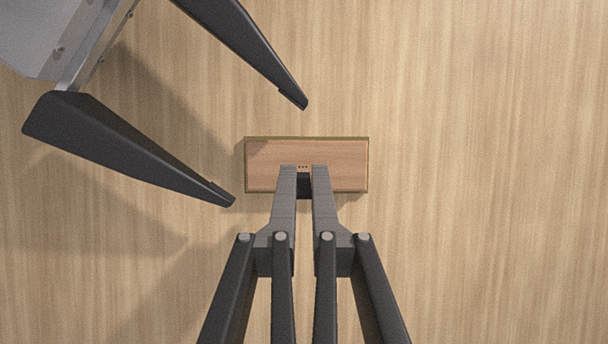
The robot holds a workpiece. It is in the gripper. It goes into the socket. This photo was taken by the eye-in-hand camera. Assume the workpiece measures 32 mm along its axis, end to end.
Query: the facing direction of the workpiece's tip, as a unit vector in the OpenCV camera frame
[-0.03, -0.49, 0.87]

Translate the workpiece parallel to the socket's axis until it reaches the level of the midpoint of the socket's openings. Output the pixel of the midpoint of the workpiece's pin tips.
(302, 168)

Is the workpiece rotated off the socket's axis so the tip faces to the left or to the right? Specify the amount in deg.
left, 1 deg

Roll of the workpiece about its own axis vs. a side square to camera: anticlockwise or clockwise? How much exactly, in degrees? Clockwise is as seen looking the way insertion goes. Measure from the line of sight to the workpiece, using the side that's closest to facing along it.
Unclear from this view: somewhere between 11 deg clockwise and 17 deg anticlockwise. A closer look or another angle would help.

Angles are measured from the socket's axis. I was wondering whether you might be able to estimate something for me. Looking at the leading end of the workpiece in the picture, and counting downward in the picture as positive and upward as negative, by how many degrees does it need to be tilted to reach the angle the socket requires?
+25°

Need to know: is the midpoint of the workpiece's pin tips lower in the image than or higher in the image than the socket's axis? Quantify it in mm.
lower, 1.0 mm

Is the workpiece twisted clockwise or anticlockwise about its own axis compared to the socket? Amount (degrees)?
Hard to tell from this view: somewhere between 13 deg clockwise and 15 deg anticlockwise. I'd look again from closer, or from another side.

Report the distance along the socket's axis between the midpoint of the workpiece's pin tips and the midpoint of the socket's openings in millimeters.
Unclear when looking along the axis: roughly 8 to 28 mm. A look from the side would help.

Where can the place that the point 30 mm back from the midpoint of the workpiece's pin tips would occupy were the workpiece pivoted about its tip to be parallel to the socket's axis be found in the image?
(303, 173)

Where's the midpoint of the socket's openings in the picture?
(302, 167)

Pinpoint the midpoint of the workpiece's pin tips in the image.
(303, 169)

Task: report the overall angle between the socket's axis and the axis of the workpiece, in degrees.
25 deg
